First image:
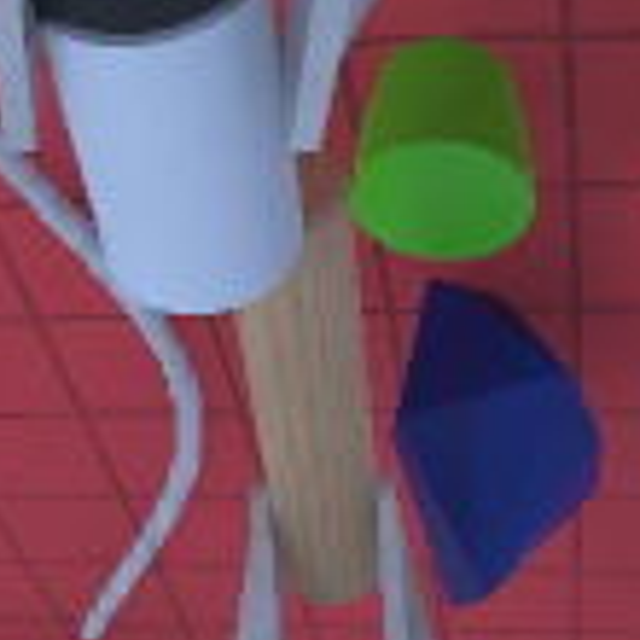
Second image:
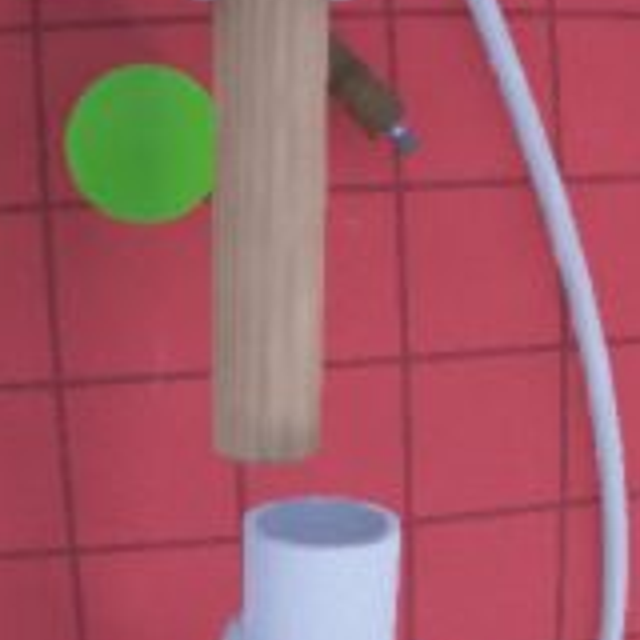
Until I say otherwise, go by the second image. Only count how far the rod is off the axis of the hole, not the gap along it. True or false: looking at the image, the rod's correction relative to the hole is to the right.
True
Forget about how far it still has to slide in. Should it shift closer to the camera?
Yes
